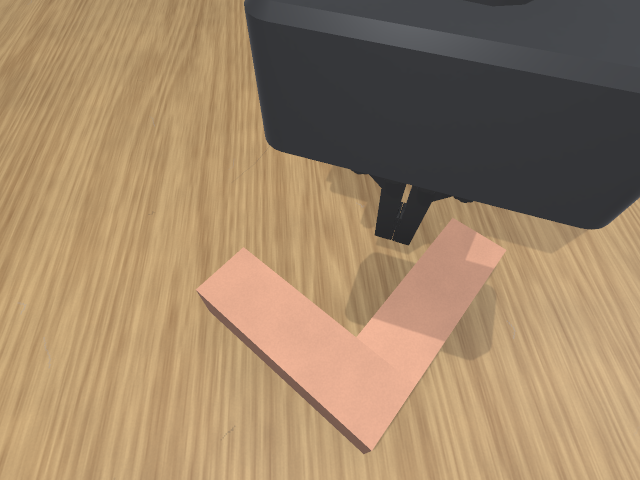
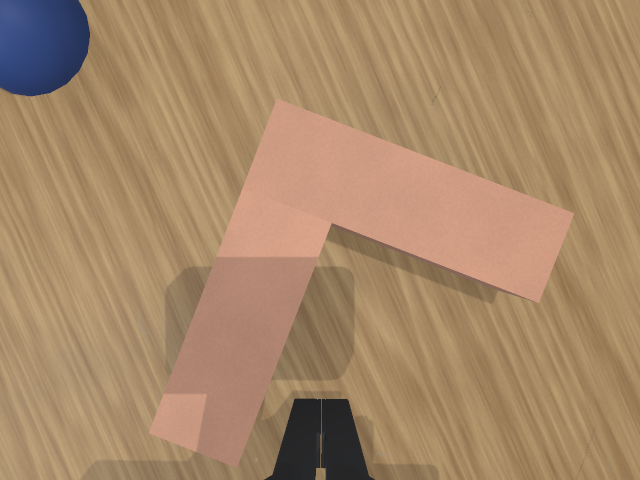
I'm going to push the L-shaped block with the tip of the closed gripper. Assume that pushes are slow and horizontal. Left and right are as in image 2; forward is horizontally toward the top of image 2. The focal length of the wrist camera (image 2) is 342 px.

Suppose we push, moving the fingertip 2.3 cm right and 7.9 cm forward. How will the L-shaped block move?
It slides, and turns counterclockwise by about 20° (seen from above).
